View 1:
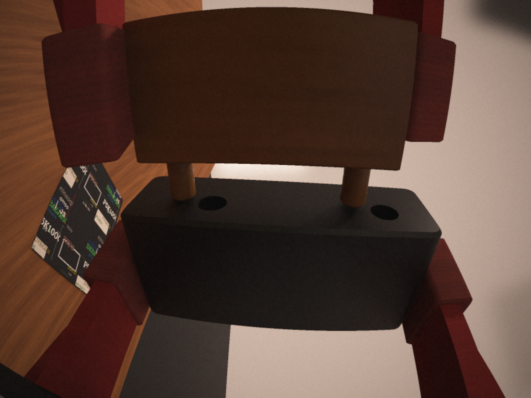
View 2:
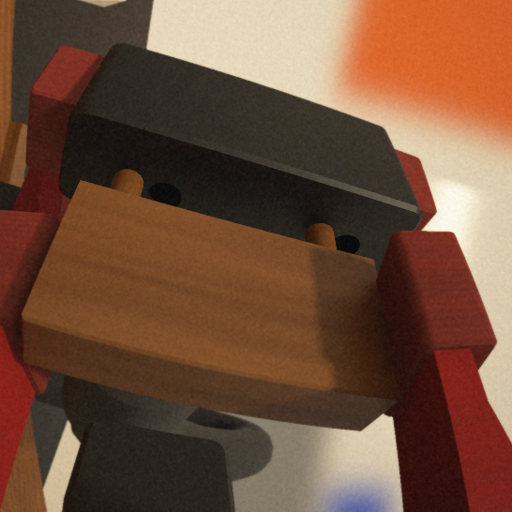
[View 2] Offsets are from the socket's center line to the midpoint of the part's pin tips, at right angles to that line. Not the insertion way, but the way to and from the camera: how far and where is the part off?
4.0 mm too close to the camera
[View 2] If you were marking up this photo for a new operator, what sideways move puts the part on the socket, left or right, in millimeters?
Right, 5.4 mm
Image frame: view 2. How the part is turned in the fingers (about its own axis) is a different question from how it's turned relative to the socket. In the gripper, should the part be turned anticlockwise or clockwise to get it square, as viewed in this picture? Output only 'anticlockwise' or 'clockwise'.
anticlockwise
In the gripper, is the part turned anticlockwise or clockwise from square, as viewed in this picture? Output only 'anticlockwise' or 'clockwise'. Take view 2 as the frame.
clockwise
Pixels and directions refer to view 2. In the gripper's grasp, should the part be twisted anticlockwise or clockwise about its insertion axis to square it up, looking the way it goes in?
Anticlockwise
